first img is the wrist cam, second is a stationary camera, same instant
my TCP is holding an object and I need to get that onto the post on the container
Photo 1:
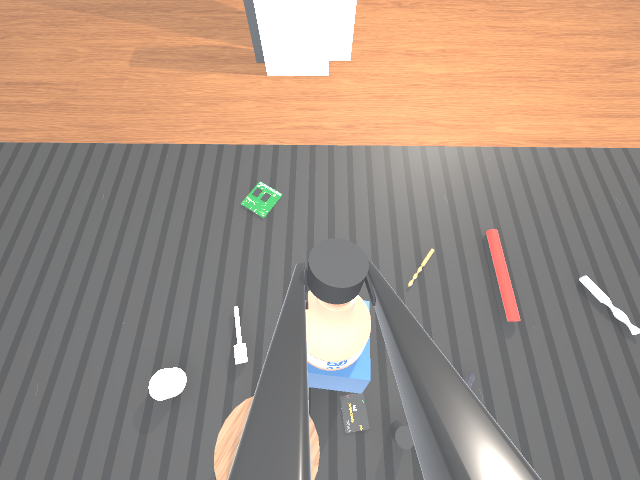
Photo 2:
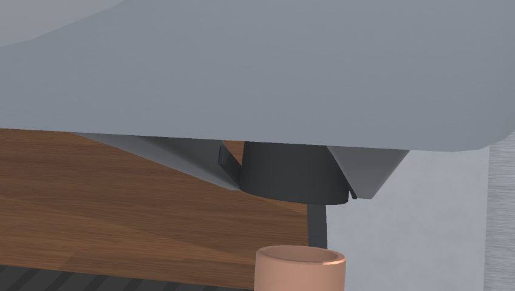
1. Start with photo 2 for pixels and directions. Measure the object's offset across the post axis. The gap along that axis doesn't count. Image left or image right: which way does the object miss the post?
Image left
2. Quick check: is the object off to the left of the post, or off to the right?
It's off to the left.
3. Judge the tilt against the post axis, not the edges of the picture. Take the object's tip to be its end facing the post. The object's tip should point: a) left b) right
b
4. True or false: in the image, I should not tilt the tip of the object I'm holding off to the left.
True
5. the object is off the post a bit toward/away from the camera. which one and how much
toward, 1.5 mm
